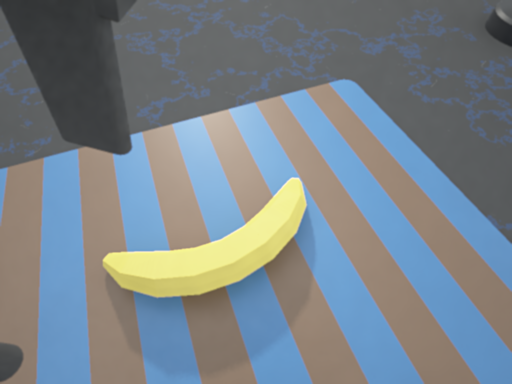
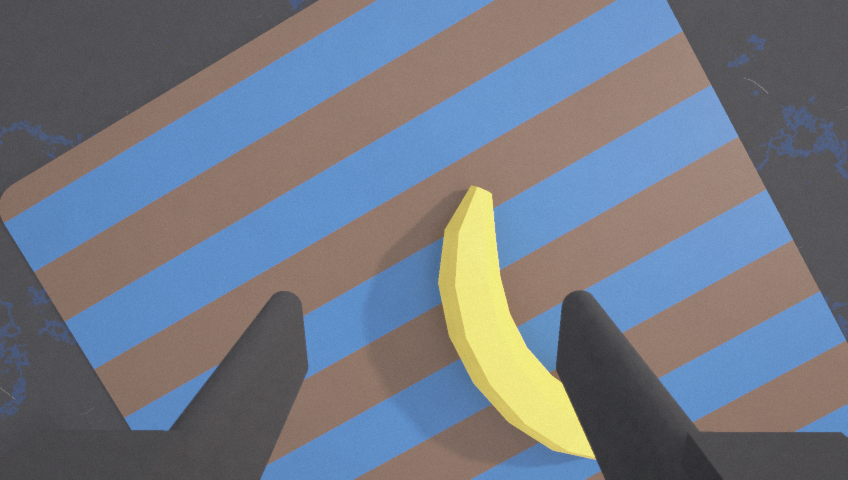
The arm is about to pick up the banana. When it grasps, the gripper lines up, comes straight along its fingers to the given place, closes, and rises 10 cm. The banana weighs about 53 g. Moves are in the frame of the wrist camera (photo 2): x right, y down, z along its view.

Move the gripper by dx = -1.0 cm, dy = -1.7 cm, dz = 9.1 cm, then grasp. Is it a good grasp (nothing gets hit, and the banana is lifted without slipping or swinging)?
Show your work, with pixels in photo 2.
Open fingertips: [339, 248] and [470, 248]
Their height above the table: 0.9 cm
Way in: a finger hits the banana at [482, 285].
Answer: No.
